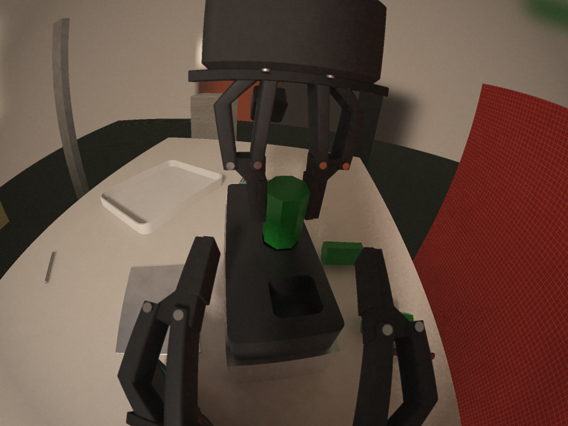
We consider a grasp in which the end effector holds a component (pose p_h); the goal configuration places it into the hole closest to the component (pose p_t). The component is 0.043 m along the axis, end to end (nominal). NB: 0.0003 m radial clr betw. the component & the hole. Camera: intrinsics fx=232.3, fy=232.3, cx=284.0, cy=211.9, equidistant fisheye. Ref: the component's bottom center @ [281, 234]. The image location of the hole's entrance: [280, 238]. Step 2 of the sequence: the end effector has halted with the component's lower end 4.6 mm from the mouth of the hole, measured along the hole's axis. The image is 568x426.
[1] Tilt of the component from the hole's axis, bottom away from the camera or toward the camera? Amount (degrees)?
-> Away, 8 deg
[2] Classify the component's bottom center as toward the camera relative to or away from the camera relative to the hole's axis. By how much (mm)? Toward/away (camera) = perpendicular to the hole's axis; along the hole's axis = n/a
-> Toward, 1.0 mm
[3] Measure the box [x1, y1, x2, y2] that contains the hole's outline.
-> [262, 227, 298, 251]
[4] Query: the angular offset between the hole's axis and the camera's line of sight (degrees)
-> 50 deg
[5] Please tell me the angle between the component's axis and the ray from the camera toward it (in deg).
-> 42 deg
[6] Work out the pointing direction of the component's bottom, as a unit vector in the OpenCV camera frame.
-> [-0.10, 0.73, 0.67]
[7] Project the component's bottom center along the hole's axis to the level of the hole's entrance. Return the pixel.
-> [280, 239]
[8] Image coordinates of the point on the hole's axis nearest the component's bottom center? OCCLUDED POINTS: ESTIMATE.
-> [280, 233]
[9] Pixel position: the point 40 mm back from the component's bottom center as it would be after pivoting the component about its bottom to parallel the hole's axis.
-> [287, 186]
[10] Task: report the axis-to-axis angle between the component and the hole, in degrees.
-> 8 deg
